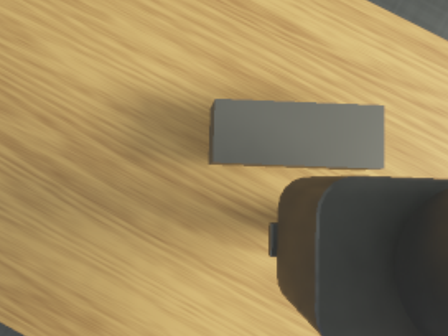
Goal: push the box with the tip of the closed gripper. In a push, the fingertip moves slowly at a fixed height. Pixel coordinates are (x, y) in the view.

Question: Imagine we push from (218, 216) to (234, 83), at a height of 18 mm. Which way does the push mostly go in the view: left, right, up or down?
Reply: up

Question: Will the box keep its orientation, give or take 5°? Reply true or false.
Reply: false
